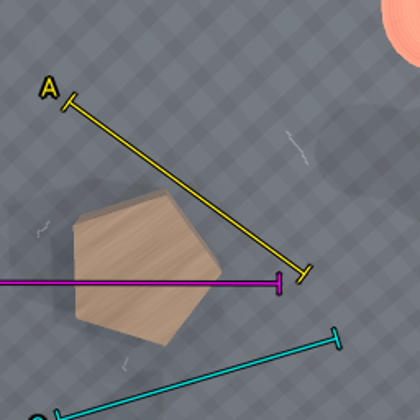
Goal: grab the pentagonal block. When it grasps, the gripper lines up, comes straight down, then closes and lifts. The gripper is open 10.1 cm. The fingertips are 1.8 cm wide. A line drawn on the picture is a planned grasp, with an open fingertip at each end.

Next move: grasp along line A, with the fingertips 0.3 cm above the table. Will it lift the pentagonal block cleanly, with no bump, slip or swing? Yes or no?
No
